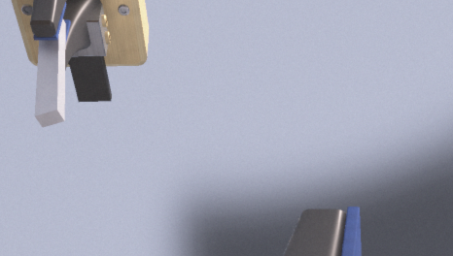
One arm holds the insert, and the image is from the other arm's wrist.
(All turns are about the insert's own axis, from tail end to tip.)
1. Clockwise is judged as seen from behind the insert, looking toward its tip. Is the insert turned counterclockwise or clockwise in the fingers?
clockwise

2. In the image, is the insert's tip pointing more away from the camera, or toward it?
toward
